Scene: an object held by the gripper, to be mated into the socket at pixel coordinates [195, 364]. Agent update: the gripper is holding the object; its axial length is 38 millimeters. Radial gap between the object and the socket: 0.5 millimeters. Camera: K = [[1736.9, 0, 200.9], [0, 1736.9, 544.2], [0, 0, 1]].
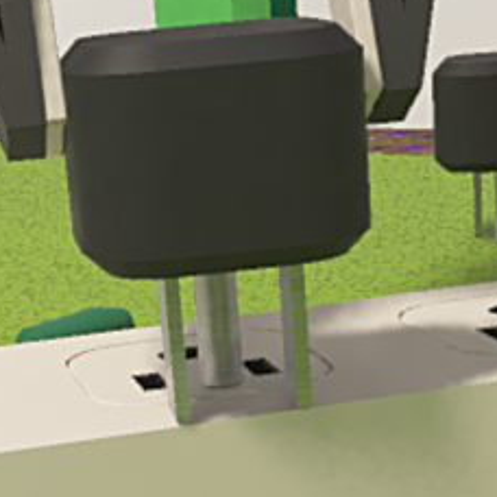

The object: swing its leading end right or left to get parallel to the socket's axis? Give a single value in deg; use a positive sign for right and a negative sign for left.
0
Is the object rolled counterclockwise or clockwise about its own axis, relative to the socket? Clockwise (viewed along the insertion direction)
Clockwise
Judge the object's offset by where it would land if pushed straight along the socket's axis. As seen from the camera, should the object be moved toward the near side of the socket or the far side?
far
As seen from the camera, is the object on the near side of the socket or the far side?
near
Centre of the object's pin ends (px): (231, 397)
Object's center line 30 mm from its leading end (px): (209, 111)
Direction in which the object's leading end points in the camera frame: [0.08, 0.94, 0.34]
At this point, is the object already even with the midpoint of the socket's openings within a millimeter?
Yes
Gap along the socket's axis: 0.1 mm
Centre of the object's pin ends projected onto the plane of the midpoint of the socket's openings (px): (231, 399)
